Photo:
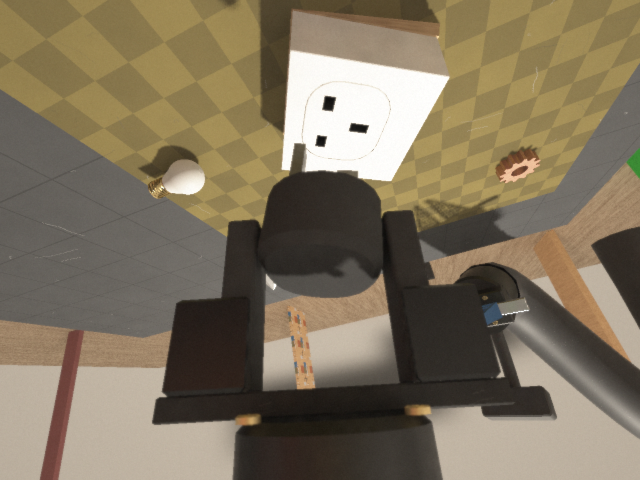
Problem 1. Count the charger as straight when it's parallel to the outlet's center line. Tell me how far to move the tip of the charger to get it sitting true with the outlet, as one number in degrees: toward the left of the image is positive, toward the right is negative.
4°

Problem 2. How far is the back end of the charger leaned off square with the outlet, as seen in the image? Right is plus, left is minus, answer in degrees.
-4°

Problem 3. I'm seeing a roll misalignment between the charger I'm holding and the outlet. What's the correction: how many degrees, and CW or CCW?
11° CW

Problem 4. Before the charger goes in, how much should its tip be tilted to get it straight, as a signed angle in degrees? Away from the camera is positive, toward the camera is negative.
-2°

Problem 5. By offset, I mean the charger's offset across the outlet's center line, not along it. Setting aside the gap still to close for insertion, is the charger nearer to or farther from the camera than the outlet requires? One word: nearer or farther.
nearer

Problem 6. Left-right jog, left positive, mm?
-7.6 mm

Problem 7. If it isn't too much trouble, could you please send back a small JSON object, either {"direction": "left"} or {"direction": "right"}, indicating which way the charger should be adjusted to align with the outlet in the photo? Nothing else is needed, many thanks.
{"direction": "right"}

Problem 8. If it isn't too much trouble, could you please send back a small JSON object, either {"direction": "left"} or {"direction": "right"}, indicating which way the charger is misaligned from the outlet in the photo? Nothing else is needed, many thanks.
{"direction": "left"}
